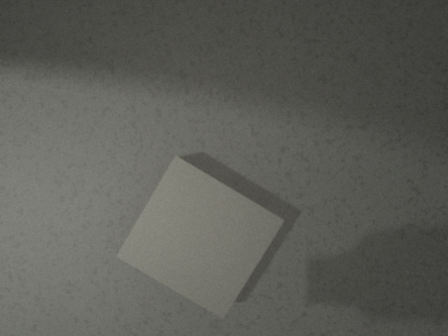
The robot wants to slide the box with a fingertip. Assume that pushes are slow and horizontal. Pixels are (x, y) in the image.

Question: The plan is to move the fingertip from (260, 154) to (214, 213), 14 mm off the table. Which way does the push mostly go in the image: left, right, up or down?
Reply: down

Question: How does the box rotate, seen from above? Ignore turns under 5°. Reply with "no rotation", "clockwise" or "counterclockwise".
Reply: no rotation
